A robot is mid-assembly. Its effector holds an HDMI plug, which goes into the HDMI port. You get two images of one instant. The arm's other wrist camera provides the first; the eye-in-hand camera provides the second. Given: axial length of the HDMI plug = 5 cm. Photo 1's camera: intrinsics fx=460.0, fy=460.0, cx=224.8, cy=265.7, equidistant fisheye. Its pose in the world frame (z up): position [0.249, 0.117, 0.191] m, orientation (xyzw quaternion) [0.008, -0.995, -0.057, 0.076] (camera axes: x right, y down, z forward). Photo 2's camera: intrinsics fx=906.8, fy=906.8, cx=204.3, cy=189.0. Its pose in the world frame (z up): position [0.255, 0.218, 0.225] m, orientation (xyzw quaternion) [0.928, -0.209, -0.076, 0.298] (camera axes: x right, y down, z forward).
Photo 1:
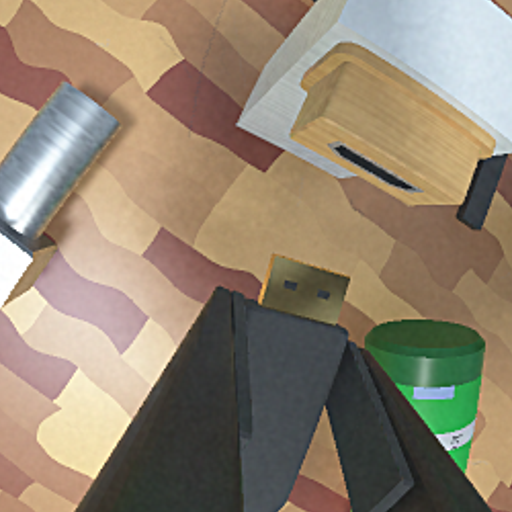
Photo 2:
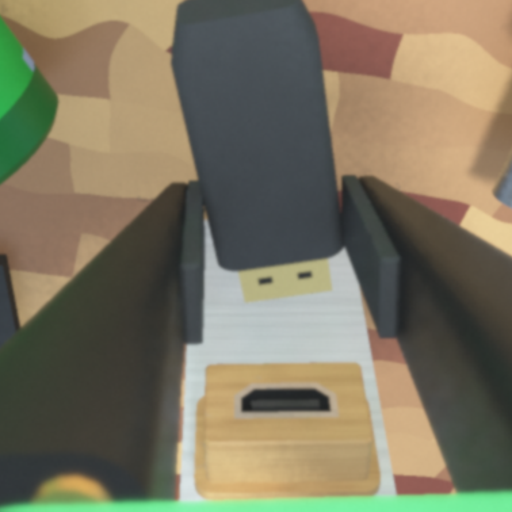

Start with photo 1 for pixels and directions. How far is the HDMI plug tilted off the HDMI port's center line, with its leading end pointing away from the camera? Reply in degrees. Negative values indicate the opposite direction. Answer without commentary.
-3

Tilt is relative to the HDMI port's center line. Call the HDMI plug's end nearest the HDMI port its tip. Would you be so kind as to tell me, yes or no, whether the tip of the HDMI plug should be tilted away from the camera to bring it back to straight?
Yes

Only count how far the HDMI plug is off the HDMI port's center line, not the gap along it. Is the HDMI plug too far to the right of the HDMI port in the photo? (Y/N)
N

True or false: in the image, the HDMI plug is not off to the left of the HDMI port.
False

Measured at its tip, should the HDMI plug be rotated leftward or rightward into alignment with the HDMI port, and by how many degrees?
Rightward, 8°

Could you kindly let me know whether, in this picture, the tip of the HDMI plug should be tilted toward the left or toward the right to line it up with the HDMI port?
The tip should be tilted toward the right.

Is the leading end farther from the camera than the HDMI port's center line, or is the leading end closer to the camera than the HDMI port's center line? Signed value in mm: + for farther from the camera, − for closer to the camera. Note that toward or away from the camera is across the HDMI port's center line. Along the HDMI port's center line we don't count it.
+7

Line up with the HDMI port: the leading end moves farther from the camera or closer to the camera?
Closer

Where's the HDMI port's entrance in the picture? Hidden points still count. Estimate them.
(373, 168)

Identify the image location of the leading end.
(310, 264)

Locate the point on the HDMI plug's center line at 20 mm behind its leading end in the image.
(276, 372)

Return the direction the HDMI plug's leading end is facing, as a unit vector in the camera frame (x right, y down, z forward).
[0.28, -0.96, -0.07]

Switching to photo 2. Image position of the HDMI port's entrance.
(285, 400)

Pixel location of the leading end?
(287, 288)

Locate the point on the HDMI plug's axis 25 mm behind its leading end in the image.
(264, 161)

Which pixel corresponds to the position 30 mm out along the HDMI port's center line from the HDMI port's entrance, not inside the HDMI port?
(287, 261)

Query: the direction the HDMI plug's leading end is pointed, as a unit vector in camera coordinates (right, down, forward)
[0.18, 0.80, 0.57]

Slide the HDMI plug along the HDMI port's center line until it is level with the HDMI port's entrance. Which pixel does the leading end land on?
(286, 366)

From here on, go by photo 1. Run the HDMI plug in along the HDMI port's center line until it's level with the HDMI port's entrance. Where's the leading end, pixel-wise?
(351, 170)
